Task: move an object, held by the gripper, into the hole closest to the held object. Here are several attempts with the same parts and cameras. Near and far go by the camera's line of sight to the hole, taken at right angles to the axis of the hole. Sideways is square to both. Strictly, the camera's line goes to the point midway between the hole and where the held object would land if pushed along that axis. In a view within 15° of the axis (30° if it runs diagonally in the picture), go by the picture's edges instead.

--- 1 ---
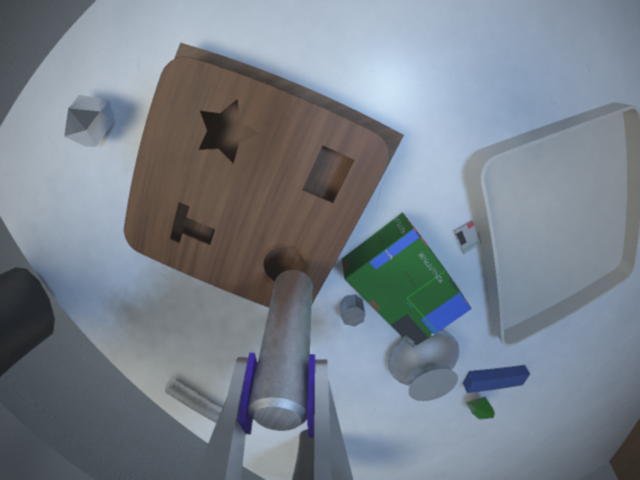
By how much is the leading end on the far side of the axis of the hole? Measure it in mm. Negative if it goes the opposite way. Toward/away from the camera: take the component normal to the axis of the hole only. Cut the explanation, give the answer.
2.6
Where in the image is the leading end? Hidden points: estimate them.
(293, 283)
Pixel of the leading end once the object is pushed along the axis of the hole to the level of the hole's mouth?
(295, 273)

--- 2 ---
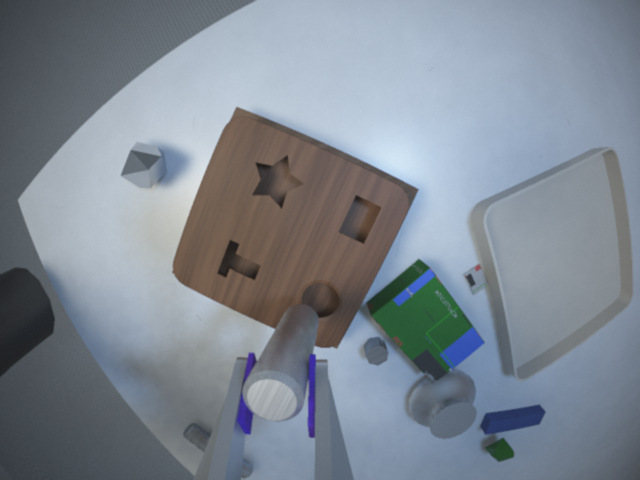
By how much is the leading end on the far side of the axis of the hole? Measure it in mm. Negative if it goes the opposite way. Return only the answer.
2.1
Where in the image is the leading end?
(301, 320)
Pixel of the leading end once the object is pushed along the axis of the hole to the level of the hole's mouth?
(304, 302)

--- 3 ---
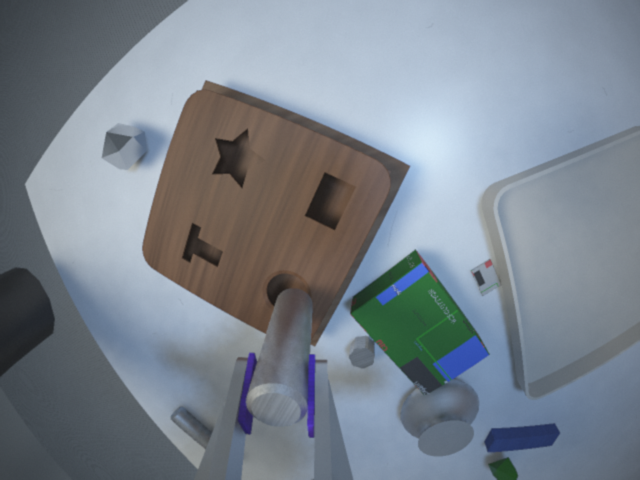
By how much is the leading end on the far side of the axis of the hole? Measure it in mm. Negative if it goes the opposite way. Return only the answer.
0.4
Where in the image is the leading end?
(294, 303)
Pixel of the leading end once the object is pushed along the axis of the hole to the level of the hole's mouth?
(296, 300)

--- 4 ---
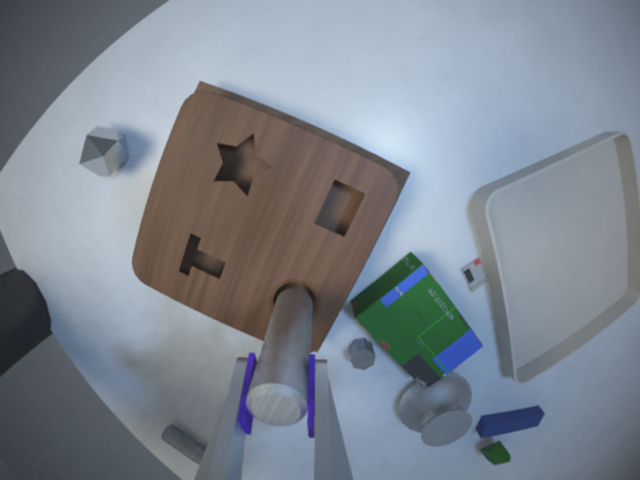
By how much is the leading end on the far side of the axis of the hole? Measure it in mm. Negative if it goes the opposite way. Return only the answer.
0.0
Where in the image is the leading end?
(294, 303)
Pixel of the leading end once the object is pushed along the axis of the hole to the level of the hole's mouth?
(294, 303)

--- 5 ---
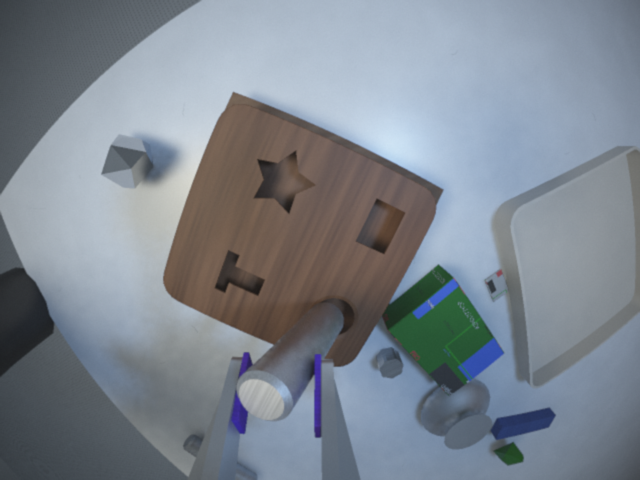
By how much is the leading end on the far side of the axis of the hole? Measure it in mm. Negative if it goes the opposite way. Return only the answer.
-1.8
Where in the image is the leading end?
(326, 318)
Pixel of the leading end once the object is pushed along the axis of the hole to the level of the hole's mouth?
(326, 315)

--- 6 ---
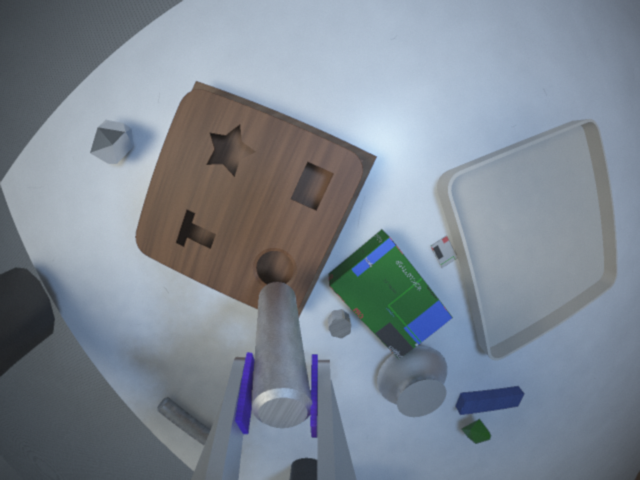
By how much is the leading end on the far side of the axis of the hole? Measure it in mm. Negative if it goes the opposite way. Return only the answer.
3.0
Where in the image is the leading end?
(277, 297)
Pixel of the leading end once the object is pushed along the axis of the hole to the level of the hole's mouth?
(283, 277)
